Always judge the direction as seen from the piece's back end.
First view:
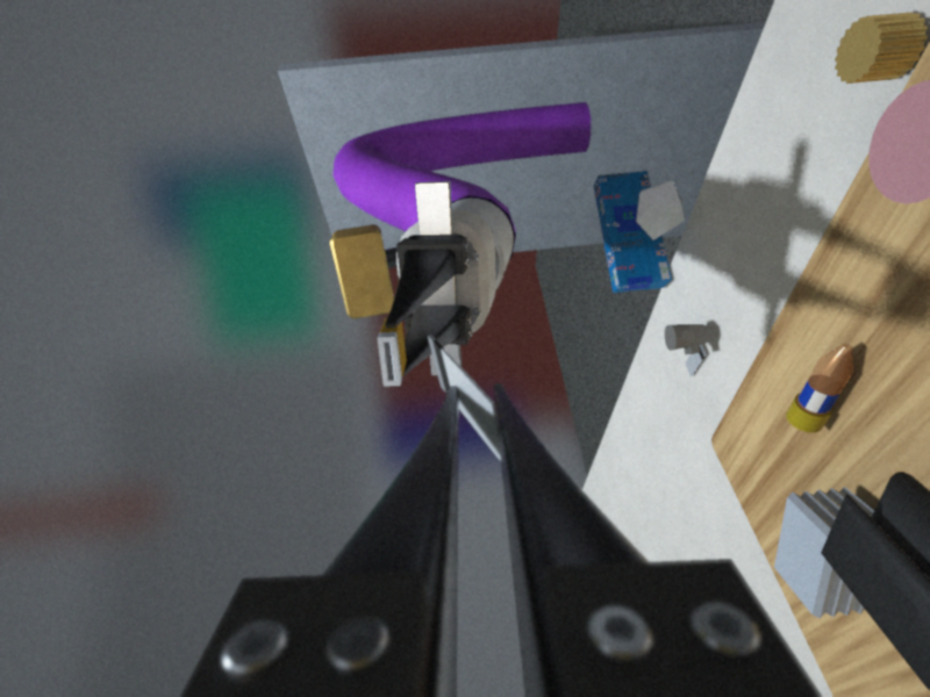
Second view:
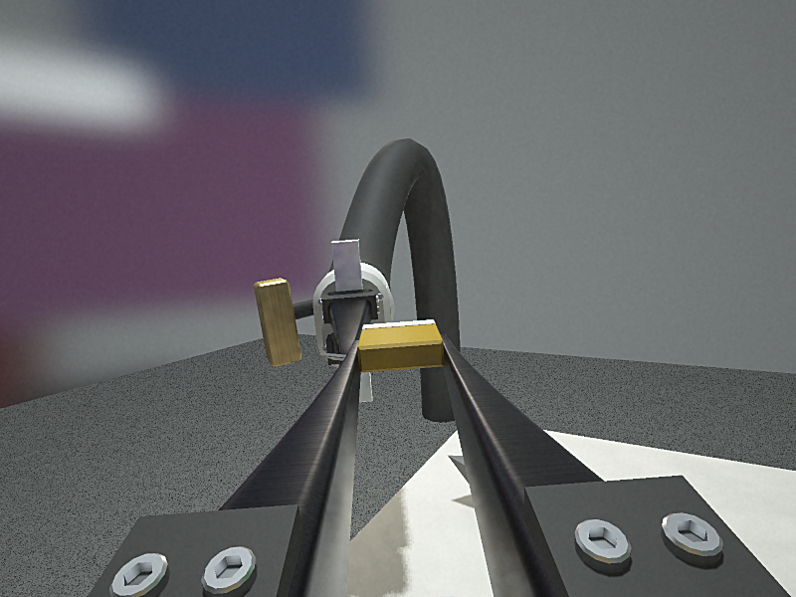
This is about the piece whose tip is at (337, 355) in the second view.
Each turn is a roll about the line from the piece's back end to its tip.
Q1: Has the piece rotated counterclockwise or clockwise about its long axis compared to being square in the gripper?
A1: Counterclockwise

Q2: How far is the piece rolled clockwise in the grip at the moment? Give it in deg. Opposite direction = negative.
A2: -9

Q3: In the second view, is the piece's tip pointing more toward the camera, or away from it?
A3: Toward
